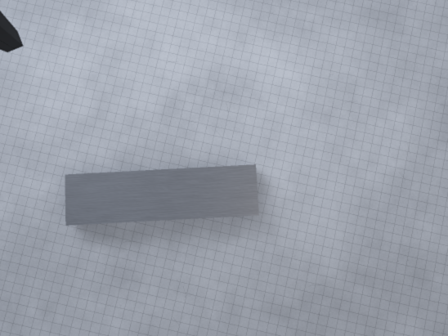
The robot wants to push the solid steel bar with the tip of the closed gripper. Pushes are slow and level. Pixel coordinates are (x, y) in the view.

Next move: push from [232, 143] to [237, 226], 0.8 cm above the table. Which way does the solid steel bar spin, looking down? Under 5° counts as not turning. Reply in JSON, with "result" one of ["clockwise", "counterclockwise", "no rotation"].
{"result": "clockwise"}
